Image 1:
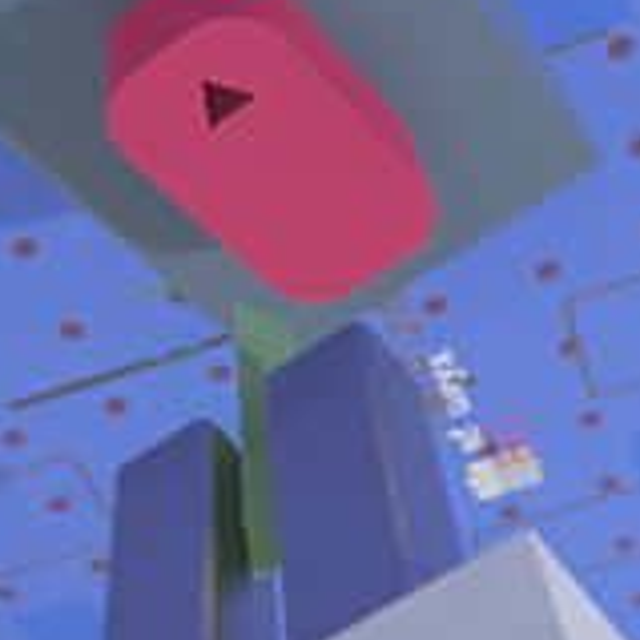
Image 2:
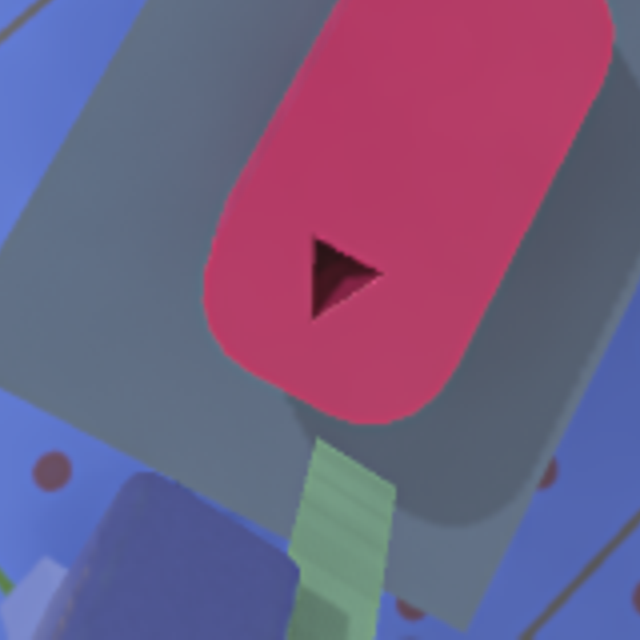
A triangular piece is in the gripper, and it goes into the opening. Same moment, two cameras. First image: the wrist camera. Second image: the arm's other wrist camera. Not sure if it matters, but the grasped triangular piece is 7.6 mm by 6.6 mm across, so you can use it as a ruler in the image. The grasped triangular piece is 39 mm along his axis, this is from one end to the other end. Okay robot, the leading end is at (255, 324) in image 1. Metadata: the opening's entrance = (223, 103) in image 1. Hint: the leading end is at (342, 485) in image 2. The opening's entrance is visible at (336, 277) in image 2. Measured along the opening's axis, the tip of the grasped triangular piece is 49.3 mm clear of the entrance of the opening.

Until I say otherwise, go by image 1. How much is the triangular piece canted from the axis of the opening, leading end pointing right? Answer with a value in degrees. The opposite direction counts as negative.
3

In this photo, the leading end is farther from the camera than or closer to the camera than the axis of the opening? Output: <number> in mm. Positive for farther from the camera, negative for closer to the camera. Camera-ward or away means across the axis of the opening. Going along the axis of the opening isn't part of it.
0.2

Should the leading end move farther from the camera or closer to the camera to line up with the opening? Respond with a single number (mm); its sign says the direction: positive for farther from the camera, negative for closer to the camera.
-0.2

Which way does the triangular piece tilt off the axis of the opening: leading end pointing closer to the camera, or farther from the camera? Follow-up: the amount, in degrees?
Farther, 10°

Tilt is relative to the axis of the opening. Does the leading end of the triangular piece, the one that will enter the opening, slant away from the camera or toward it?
away

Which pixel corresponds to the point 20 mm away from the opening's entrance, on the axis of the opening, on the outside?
(235, 180)

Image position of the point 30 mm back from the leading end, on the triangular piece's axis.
(266, 485)

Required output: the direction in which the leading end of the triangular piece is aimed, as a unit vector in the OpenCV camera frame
[0.00, -0.40, 0.92]

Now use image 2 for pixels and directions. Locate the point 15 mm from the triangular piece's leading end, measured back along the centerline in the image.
(313, 620)

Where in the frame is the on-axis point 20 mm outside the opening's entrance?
(336, 343)

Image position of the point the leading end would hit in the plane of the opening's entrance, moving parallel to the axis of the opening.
(339, 279)

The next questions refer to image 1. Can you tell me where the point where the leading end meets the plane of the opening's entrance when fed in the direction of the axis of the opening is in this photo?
(220, 104)

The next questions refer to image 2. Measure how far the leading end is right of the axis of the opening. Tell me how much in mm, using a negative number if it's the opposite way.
0.4

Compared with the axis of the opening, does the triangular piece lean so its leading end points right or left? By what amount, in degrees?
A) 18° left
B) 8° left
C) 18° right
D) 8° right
D

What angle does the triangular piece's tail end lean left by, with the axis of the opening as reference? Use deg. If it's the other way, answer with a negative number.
8
